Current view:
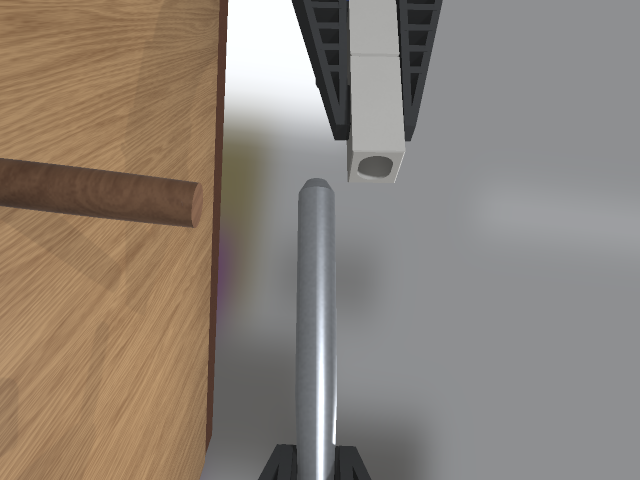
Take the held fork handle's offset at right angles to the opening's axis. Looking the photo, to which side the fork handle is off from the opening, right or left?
Left
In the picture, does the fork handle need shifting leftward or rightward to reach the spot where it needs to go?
It needs shifting rightward.
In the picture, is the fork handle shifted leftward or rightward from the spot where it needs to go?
It's shifted leftward.
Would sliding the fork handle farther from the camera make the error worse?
No
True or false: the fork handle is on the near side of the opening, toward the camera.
True
